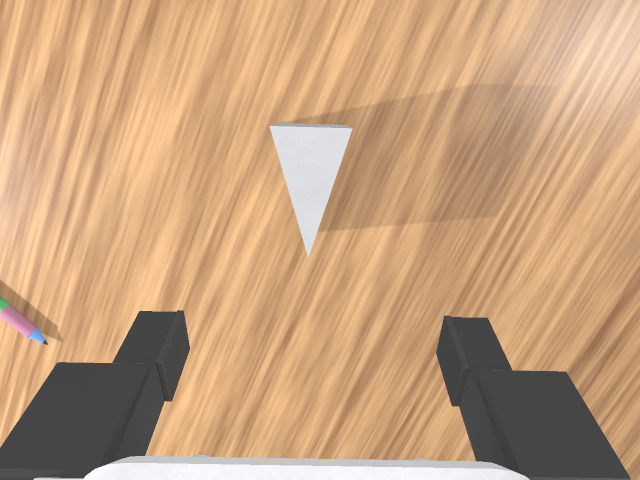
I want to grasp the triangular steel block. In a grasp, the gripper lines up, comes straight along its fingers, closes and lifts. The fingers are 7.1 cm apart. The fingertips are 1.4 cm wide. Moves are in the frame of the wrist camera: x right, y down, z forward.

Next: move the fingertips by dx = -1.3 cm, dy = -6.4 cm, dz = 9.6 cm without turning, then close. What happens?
It's held firmly, and lifts cleanly.

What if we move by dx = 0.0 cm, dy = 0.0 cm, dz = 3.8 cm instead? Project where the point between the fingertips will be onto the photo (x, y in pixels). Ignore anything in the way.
(315, 310)

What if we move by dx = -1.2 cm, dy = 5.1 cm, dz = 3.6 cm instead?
(281, 451)

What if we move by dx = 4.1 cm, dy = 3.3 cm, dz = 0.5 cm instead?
(453, 439)

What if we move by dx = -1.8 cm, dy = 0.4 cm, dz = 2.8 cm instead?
(260, 328)
